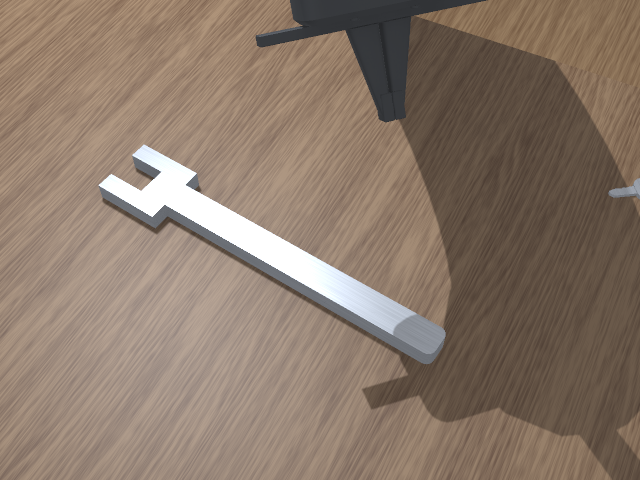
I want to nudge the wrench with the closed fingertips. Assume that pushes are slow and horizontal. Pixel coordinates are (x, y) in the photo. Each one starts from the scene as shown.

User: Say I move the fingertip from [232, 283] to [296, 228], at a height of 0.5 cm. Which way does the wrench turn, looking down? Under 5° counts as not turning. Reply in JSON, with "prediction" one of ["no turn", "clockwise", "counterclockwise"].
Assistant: {"prediction": "counterclockwise"}

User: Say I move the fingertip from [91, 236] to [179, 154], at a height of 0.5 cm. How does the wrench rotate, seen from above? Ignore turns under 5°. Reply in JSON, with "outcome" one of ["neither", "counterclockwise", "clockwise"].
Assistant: {"outcome": "clockwise"}

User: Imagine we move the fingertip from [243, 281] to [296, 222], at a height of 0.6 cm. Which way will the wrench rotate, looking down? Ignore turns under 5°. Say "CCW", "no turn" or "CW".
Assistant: CCW

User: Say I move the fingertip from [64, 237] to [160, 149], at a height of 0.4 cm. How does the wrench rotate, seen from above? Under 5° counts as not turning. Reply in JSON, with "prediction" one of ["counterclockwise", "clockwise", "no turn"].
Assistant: {"prediction": "clockwise"}

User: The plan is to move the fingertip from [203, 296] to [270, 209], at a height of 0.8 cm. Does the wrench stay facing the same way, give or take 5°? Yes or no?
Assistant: No

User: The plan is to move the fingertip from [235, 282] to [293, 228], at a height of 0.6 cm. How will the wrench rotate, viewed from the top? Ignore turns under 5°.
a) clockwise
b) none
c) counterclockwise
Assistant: c

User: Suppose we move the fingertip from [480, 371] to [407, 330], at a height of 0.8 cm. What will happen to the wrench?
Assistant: It slides along with almost no turn.

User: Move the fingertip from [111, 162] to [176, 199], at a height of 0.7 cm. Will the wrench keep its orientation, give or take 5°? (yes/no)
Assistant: yes

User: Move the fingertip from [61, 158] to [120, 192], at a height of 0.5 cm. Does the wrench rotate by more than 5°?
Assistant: No.

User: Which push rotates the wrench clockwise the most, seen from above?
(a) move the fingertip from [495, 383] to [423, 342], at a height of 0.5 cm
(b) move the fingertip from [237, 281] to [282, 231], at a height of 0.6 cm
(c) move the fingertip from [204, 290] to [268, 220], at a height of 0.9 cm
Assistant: (c)
